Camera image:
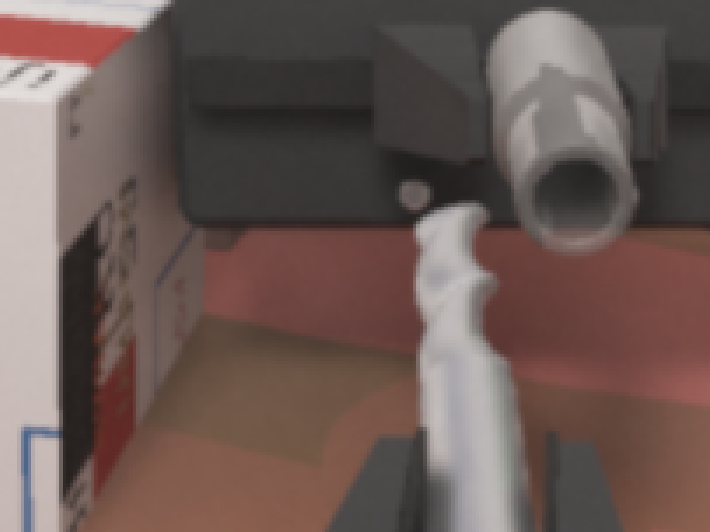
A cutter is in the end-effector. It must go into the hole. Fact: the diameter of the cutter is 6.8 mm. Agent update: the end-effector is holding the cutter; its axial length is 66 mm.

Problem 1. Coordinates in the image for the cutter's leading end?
(452, 223)
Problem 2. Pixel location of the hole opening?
(575, 201)
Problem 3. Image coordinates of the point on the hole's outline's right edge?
(618, 196)
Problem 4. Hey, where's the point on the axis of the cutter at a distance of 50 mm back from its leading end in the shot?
(475, 479)
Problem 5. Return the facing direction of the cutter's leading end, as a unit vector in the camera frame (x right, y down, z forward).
[-0.09, -0.40, 0.91]
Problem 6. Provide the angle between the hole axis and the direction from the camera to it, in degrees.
19.0°
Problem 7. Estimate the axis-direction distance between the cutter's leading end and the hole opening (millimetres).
5.6 mm
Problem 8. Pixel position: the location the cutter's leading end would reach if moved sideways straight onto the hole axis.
(580, 220)
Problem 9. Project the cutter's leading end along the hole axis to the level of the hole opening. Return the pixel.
(451, 203)
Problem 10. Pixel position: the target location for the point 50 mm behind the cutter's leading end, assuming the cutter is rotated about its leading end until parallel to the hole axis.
(456, 478)
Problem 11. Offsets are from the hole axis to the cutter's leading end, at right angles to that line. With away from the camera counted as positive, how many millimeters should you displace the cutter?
1.2 mm
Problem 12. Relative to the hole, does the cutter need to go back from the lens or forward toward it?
Back from the lens, 1.2 mm.
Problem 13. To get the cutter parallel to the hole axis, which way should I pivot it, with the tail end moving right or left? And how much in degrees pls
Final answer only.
left, 1.4°
